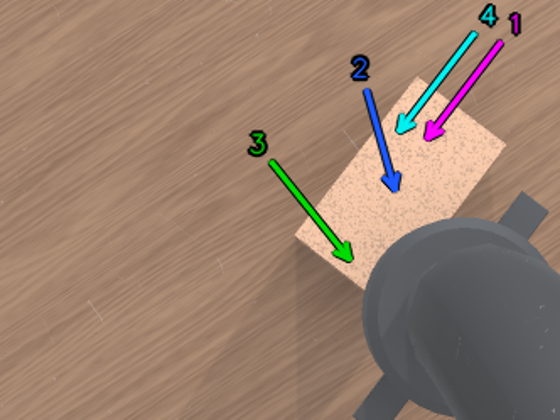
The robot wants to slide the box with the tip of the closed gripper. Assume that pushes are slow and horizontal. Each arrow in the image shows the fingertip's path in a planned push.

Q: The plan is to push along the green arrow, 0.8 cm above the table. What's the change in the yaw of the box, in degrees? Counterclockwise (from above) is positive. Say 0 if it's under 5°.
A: 23
